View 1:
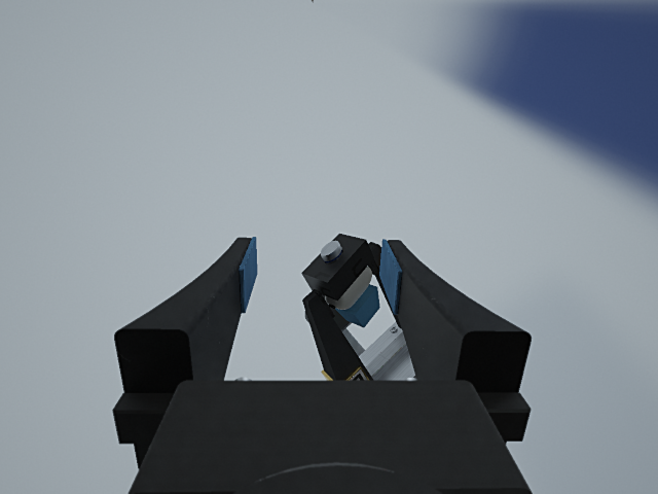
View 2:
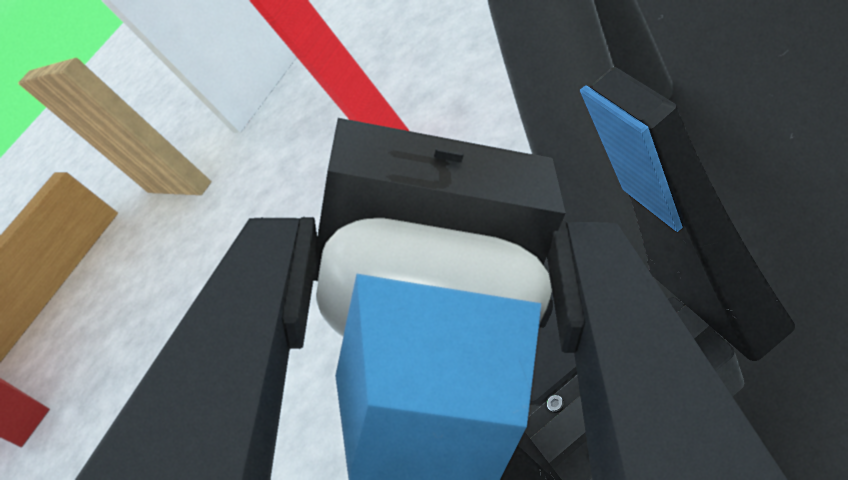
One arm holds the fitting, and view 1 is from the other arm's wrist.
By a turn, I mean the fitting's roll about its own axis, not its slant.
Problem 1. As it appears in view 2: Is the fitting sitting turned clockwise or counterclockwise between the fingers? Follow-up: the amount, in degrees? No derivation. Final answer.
clockwise, 11 degrees
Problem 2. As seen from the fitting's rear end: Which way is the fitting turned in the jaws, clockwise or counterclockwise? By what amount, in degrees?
clockwise, 11 degrees
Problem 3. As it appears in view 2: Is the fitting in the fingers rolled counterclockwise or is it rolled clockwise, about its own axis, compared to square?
clockwise
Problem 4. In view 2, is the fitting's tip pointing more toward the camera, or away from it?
away
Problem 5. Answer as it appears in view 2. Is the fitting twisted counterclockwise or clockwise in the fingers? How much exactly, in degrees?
clockwise, 11 degrees
